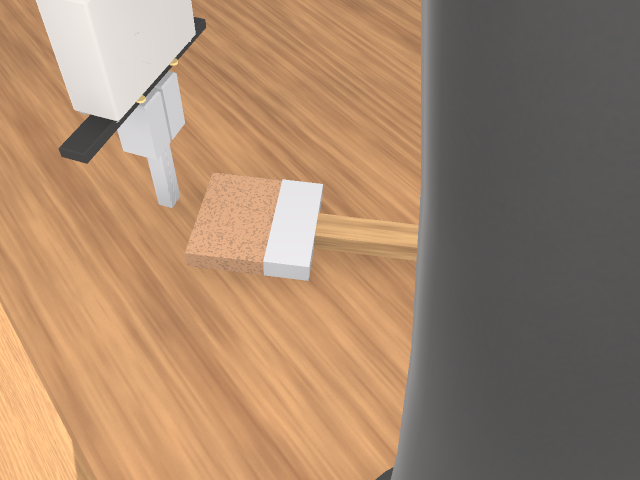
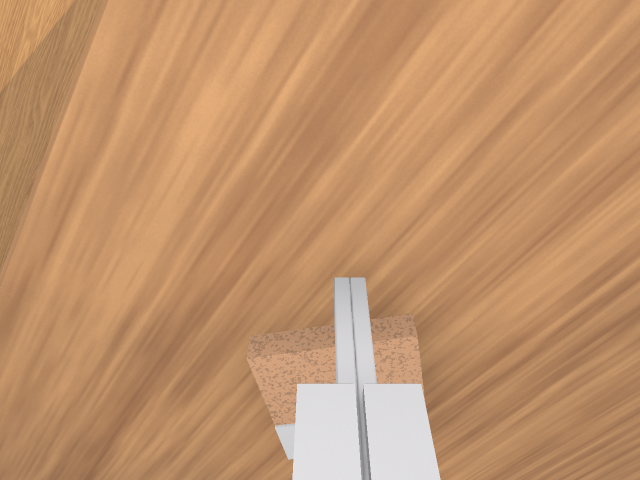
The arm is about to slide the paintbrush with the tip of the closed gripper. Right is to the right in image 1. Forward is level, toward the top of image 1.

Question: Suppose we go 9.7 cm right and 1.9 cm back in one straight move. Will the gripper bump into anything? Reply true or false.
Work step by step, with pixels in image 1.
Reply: Path of the gripper's tip: [169, 201] to [325, 228]
Height above the table: 0.4 cm to 0.4 cm
After 1.8 cm, a finger hits the paintbrush at [205, 193].
Answer: true
